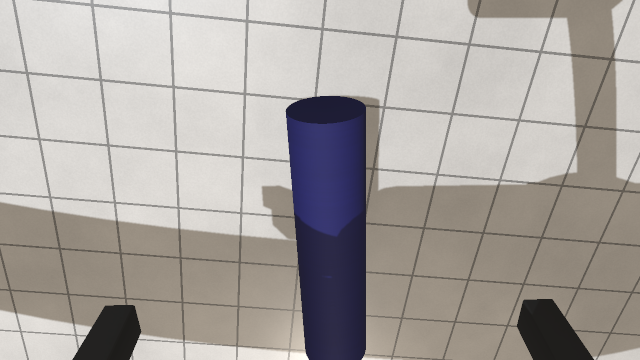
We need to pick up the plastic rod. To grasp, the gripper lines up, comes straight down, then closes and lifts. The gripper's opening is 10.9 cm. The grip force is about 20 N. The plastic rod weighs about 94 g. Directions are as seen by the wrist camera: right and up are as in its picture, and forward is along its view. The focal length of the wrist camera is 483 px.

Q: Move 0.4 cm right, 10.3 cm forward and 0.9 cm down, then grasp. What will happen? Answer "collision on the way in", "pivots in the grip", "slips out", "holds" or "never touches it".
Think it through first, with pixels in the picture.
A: Open fingertips: [224, 277] and [443, 274]
Their height above the table: 0.8 cm
Way in: clear.
The fingers overlap it by 2.4 cm from their tips.
Width at the pads: 3.1 cm
Once gripped, the pads press on it head-on.
Weight: about 94 g
Center of mass: [331, 244], 2.5 cm horizontally from the middle of where it's gripped
The pads can hold that.
Answer: holds
